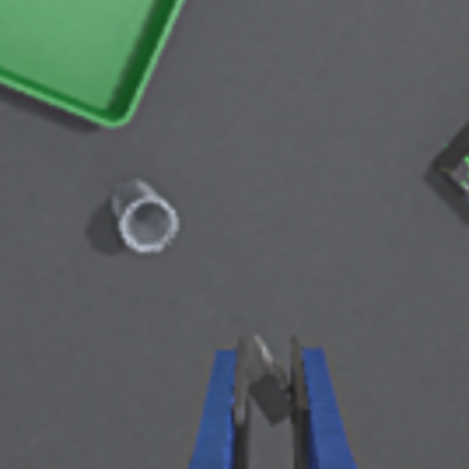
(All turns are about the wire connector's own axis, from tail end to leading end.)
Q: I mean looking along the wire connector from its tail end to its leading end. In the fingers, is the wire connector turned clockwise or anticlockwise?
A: Anticlockwise
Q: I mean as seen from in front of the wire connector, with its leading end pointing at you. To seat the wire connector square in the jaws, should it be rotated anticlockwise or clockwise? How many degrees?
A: 31° anticlockwise
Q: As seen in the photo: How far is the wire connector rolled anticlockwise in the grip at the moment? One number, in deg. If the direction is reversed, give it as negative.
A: 31
